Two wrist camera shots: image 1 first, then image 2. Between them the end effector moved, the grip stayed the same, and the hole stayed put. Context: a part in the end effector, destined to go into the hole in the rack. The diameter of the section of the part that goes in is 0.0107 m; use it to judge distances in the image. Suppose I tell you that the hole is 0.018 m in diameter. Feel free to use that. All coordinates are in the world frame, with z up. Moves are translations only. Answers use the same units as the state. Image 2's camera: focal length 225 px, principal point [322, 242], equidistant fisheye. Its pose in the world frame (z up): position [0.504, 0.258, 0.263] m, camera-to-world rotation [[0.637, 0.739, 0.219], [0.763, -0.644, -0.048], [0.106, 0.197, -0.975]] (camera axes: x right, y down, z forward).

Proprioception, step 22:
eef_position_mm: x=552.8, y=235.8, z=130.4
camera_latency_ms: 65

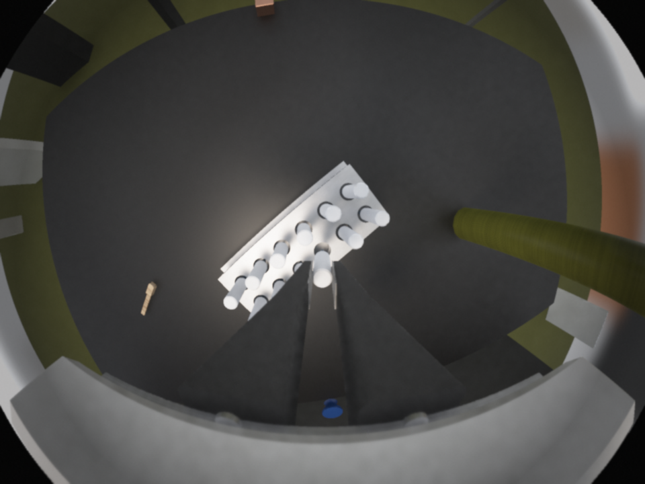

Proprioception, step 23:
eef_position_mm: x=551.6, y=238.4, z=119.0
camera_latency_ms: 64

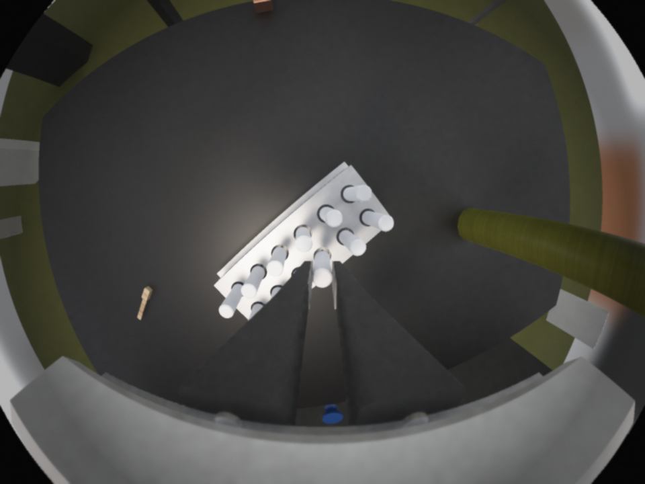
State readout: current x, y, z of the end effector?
x=551.6, y=238.4, z=119.0
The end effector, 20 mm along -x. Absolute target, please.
x=531.6, y=238.4, z=119.0
